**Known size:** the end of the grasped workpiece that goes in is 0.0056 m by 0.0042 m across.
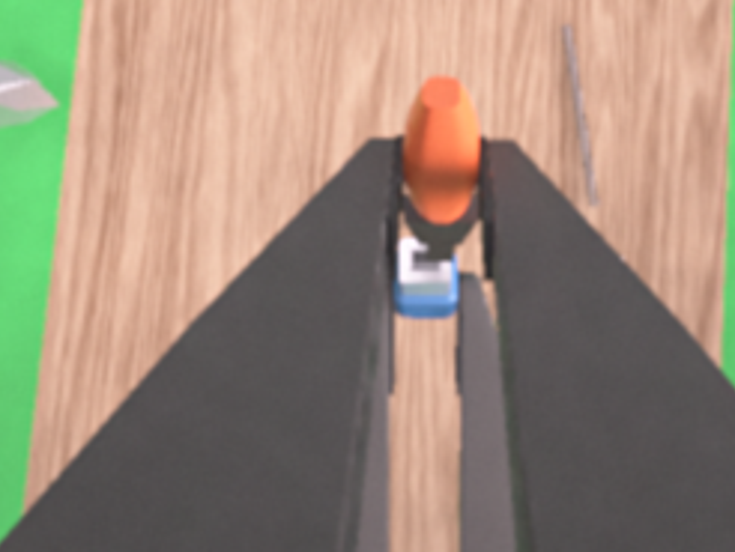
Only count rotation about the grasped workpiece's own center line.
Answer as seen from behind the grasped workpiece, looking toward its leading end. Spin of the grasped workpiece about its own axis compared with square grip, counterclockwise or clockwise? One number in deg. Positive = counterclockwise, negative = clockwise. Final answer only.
0
